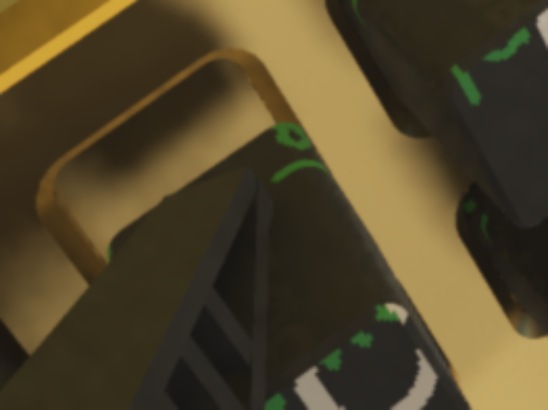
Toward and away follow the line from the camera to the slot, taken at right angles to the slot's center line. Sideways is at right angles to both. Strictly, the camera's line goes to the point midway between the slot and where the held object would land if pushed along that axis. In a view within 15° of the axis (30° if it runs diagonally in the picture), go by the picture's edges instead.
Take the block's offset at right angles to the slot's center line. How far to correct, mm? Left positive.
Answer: 2 mm

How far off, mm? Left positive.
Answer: -2 mm

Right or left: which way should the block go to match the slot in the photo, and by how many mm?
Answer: Left, 2 mm

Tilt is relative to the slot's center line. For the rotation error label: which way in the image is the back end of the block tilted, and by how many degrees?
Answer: Left, 4°

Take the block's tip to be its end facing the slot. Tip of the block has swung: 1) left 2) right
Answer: 2

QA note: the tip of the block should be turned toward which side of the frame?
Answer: Left
